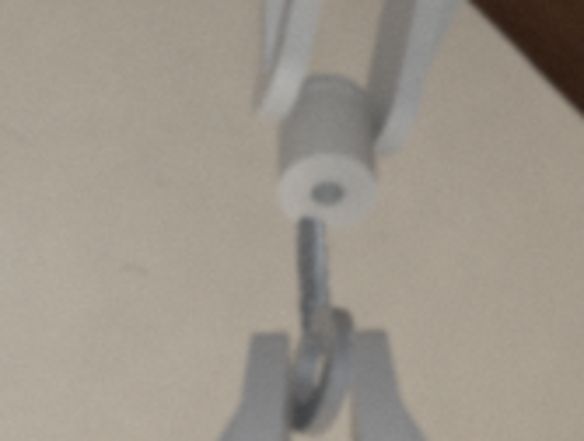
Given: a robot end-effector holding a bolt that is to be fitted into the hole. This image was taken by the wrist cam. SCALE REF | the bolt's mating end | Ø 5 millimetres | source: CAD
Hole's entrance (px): (327, 193)
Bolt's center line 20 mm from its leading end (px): (315, 309)
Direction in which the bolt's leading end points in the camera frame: [-0.04, -0.71, 0.71]
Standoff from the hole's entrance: 6.5 mm
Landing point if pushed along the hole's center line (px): (309, 199)
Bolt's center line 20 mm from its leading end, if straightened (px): (311, 315)
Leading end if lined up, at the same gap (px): (328, 219)
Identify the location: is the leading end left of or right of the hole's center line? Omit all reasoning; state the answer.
Left
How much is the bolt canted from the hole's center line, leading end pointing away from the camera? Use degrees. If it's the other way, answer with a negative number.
3
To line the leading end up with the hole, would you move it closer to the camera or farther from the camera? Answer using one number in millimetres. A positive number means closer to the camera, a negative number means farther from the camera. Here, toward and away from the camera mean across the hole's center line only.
1.3
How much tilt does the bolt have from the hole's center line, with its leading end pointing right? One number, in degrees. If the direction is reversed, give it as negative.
-2
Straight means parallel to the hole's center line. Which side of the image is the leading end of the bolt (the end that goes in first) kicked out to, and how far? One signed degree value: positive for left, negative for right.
2°
